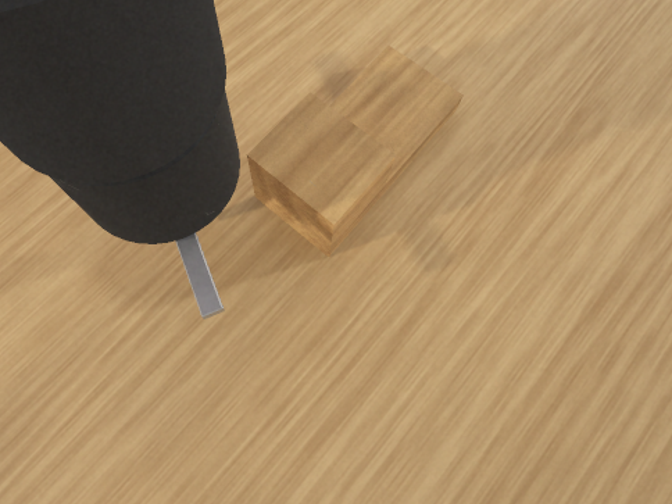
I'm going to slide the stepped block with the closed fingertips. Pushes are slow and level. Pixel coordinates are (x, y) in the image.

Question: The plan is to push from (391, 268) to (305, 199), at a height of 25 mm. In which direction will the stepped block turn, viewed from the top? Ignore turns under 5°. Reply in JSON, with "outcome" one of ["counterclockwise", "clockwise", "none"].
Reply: {"outcome": "clockwise"}
